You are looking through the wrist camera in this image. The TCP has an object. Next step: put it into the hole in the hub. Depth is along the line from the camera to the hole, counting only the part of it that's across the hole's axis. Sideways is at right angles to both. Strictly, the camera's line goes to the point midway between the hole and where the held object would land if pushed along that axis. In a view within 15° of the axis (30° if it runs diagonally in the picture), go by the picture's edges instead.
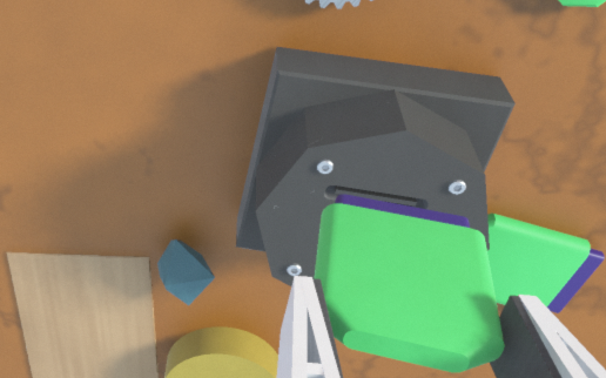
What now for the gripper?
Swing the object's tail end 6° right and 3° farther from the camera, pivoting on its tip. Turn it 2° clockwise, as seen from its tail end. Move the object 5.0 mm left and 25.4 mm farther from the camera. Then push it straight in.
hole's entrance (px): [375, 199]
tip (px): [400, 212]
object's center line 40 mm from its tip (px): [403, 326]
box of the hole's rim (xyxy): [325, 185, 427, 213]
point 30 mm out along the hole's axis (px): [388, 261]
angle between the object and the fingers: 12°
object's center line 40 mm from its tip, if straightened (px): [429, 332]
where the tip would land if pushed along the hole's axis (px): [377, 122]
